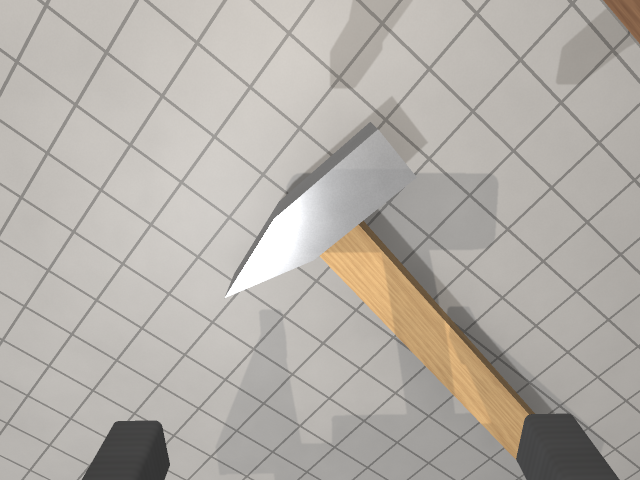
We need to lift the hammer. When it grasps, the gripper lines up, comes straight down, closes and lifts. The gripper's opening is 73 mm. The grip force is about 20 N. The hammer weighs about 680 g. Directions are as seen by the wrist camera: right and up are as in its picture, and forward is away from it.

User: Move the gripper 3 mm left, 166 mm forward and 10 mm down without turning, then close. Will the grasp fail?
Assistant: Yes.

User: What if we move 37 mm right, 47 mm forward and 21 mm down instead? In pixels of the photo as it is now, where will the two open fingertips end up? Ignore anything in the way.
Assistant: (335, 440) and (565, 436)

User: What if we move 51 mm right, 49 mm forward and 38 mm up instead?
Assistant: (378, 251) and (605, 247)

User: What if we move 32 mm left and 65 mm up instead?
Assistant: (13, 127) and (365, 121)
